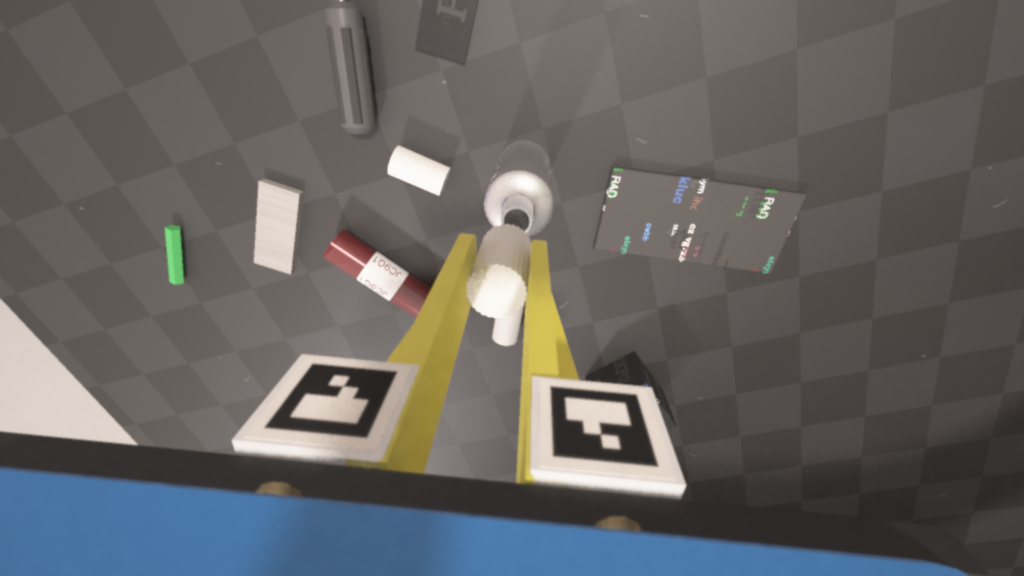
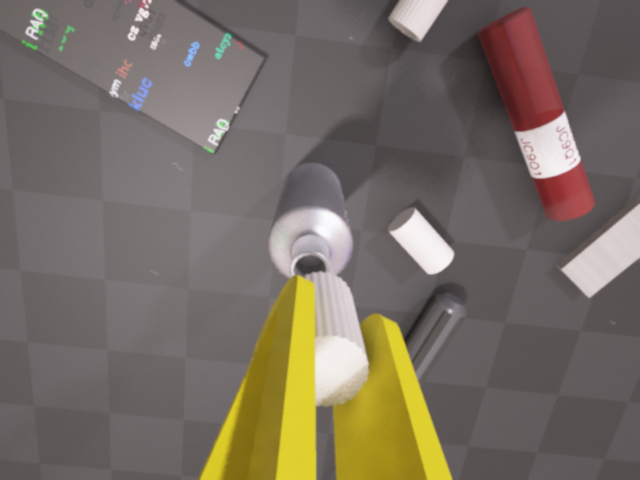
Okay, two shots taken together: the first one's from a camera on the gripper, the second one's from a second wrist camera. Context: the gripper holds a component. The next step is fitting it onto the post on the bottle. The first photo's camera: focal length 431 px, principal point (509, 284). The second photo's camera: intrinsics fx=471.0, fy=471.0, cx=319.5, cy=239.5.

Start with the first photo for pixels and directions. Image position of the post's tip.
(516, 221)

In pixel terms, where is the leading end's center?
(506, 247)

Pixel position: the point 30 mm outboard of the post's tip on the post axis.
(511, 256)

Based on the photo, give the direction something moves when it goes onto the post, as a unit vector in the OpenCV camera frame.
[0.06, -0.46, 0.89]

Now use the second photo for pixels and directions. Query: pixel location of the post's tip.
(310, 270)

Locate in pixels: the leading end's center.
(319, 301)

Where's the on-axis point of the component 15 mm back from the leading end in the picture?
(323, 334)

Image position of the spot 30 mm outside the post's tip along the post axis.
(308, 325)

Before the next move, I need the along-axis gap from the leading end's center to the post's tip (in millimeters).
20

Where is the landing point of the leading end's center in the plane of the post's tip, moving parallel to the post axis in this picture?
(319, 268)

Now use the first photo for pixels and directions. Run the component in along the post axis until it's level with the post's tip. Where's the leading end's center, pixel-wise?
(510, 225)

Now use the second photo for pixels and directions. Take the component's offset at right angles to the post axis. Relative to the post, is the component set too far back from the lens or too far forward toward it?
Too far forward toward the lens, 1 mm.

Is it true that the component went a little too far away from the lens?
No
